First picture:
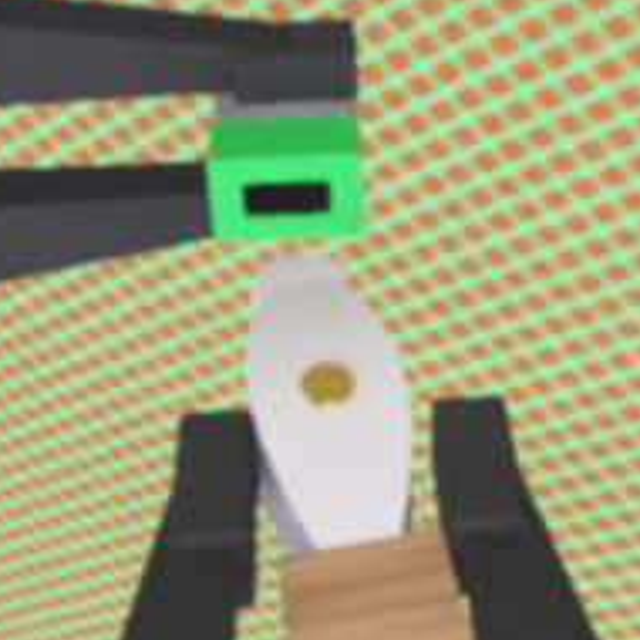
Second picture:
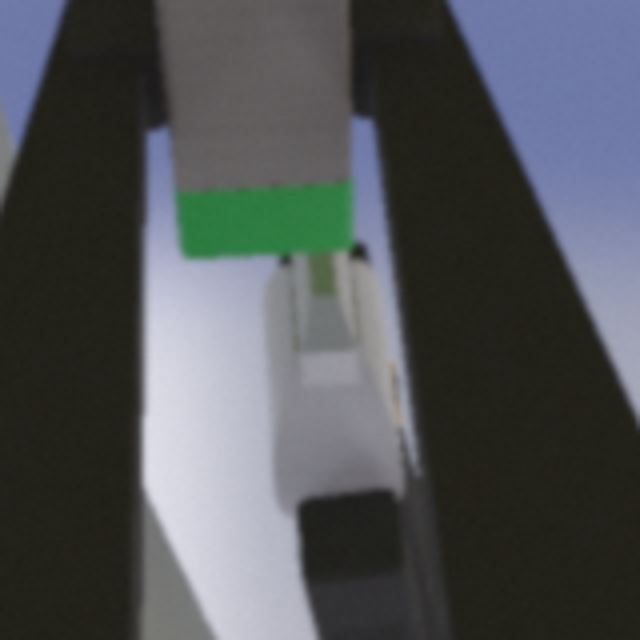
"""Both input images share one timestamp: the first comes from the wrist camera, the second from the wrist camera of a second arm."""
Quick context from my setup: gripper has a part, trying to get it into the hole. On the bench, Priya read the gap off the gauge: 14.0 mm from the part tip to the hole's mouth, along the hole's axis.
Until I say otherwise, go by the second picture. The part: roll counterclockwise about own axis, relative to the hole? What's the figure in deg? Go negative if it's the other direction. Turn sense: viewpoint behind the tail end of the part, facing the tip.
0
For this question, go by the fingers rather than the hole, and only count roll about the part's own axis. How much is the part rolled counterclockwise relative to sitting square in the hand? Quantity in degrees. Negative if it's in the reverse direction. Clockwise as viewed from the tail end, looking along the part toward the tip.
0
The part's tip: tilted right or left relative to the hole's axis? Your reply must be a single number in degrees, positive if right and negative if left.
-1
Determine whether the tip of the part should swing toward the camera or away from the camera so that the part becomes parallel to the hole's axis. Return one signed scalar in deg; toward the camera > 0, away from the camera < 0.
-9
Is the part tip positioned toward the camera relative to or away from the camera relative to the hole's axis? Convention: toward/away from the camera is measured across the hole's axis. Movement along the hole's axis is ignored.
away
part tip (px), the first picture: [292, 263]
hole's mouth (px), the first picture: [287, 198]
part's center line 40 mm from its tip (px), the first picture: [374, 627]
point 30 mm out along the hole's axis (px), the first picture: [284, 422]
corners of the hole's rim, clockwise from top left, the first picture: [240, 183], [330, 179], [332, 213], [244, 217]
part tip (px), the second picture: [321, 268]
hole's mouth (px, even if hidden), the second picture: [261, 150]
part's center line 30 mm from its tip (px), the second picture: [334, 449]
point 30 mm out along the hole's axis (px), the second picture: [277, 418]
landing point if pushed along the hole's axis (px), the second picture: [316, 136]
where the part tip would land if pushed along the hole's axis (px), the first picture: [293, 170]
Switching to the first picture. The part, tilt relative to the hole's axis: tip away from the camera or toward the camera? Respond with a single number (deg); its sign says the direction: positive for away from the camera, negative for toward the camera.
+2
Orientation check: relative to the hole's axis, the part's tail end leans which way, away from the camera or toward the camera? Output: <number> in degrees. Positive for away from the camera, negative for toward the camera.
-2
